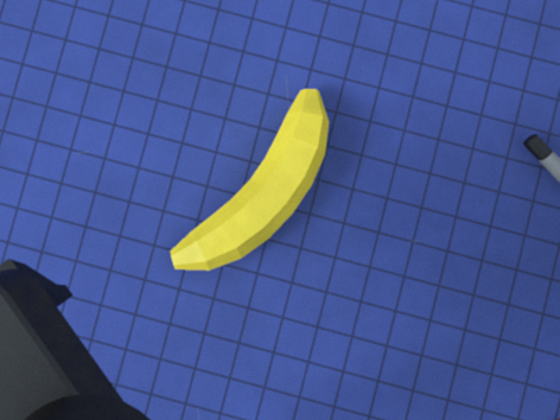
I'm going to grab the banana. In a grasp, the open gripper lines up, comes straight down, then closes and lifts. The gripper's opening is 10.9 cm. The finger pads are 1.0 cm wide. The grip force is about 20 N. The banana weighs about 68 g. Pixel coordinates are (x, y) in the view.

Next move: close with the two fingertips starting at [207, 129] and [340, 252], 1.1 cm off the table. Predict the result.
It's held firmly, and lifts cleanly.
